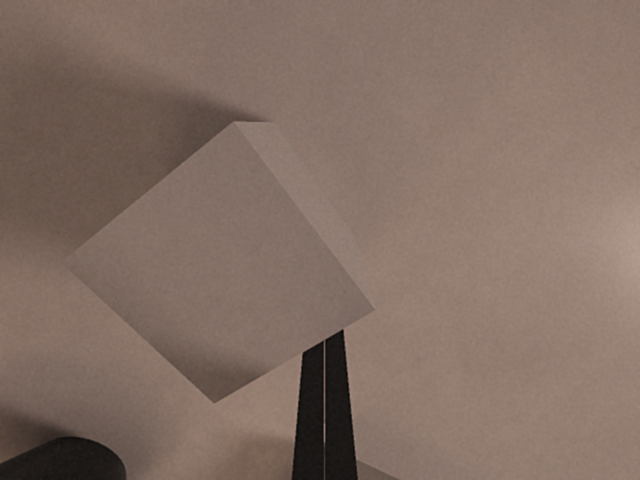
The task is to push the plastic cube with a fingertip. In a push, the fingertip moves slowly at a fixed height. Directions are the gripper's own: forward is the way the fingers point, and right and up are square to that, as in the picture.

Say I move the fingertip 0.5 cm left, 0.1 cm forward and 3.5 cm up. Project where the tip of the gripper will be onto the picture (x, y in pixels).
(311, 266)

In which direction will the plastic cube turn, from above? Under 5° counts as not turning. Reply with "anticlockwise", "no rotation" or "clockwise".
anticlockwise
